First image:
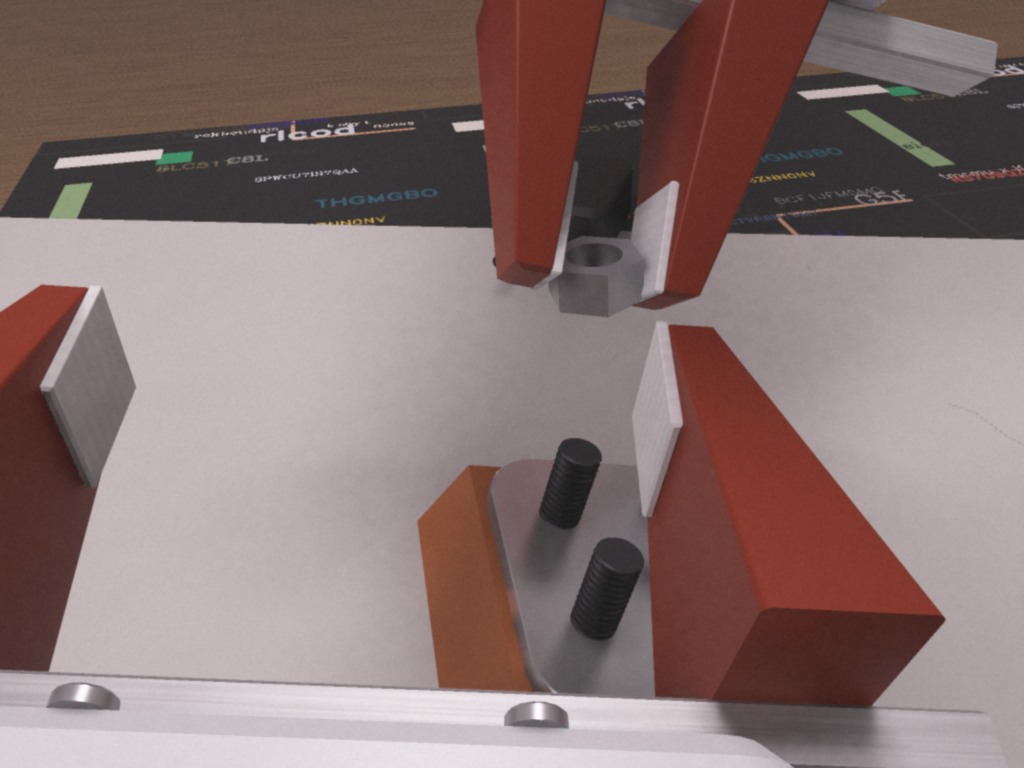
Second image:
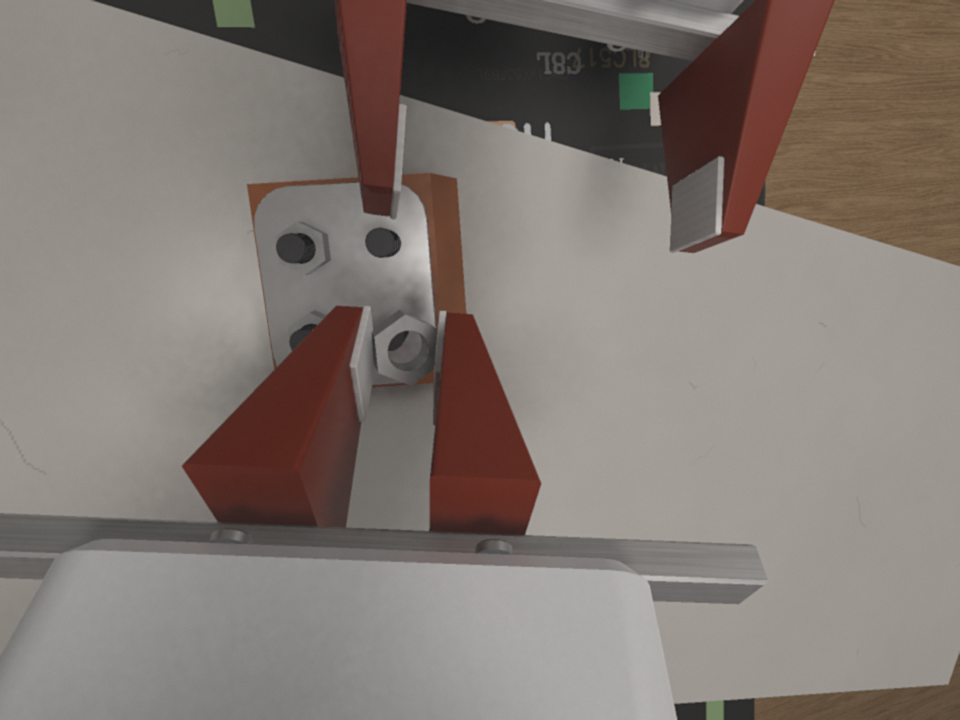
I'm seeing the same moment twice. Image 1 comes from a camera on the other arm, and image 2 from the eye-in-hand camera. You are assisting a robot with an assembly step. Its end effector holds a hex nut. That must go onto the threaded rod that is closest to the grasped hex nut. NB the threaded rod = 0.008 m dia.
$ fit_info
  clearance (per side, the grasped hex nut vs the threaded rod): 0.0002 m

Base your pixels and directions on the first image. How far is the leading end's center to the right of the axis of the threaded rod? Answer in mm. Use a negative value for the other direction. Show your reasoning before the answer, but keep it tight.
Leading end at (595, 296), threaded rod at (581, 450)
Gap along the axis ≈ 31.8 mm
Pushed straight on, it lands at (545, 460)
Its miss has a component of 31.2 px to the left
Scale that way ≈ 5.81 px/mm
Offset = 31.2 / 5.81 = 5.4 mm
Final answer: -5.4
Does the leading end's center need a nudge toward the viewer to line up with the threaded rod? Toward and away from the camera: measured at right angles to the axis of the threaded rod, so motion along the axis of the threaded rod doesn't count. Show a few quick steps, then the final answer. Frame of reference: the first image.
The first image: leading end at (595, 296), threaded rod at (581, 450)
The second image: leading end at (402, 343), threaded rod at (389, 337)
Let g be the gap along the axis, d the offset away from the first image's camera, and s the offset to the right in the first image
s ≈ -5.4 mm
In the first image it looks 22.8 mm out along the axis: 0.82 g + 0.57 d + 0.01 s = 22.8
In the second image it looks -0.6 mm out along the axis: 0.21 g + 0.92 d + 0.34 s = -0.6
Solving: g = 32.0 mm, d = -6.0 mm
Final answer: no
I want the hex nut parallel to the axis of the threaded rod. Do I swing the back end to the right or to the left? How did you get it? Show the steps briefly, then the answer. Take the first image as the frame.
Leading end at (595, 296)
10 mm back along its center line: (593, 234)
If it were straight, that would be at (614, 236)
The difference has a component of 19.8 px to the left
At about 6.89 px/mm, that's 19.8 / 6.89 = 2.9 mm
Its back end leans asin(2.9 / 10) = 17° that way, so its leading end points to the right
Final answer: right
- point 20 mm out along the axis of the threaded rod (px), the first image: (613, 354)
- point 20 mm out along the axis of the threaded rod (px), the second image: (377, 351)
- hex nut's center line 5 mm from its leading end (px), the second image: (406, 349)
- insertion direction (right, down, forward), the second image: [-0.04, -0.20, 0.98]
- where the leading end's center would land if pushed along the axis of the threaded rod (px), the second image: (415, 323)
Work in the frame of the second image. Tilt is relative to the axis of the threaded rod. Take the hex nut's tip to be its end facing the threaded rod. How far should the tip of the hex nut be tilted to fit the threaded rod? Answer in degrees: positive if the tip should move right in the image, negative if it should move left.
+17°
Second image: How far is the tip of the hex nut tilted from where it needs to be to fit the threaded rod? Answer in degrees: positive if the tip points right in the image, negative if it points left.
-17°
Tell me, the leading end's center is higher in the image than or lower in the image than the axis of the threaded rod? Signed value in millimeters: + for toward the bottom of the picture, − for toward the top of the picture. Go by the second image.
-3.9
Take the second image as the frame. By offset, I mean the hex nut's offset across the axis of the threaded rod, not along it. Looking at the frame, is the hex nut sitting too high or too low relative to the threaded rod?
Too high
